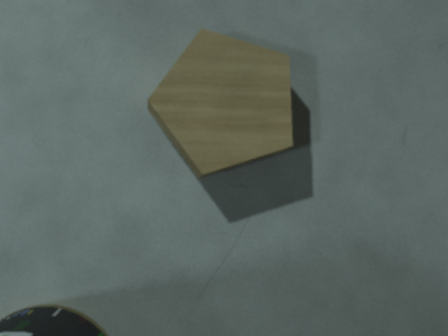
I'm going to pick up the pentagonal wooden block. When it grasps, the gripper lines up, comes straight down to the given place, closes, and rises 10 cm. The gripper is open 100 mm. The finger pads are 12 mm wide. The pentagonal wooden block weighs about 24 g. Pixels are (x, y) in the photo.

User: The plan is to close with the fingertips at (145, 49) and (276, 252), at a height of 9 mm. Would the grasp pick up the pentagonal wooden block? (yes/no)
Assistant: yes
